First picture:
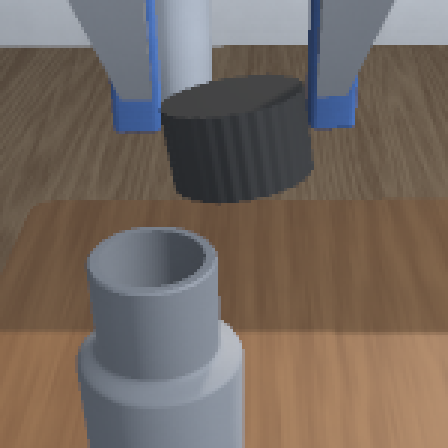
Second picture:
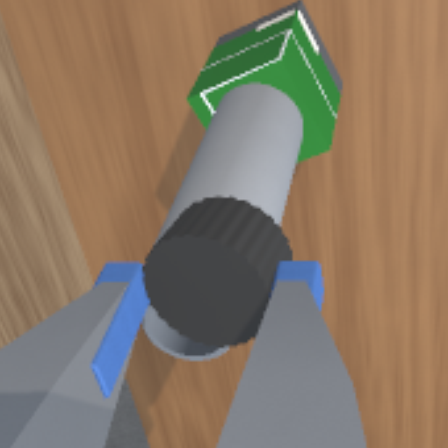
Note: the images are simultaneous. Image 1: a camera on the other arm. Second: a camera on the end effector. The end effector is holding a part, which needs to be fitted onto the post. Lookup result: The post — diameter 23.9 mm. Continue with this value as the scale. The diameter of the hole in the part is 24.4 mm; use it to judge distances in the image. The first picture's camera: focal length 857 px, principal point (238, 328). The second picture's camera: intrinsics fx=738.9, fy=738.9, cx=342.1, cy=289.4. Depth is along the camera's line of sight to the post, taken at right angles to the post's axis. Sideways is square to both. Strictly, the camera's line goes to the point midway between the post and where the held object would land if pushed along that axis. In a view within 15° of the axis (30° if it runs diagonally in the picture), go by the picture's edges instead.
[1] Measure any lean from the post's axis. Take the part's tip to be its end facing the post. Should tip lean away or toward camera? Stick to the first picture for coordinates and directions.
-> away
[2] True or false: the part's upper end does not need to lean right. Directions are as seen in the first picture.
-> false
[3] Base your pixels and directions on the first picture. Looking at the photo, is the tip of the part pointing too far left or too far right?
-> It's pointing too far right.
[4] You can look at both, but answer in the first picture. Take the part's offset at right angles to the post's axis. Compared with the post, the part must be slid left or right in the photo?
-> Left
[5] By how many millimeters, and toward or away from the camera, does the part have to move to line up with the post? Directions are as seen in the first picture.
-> 26 mm toward the camera.
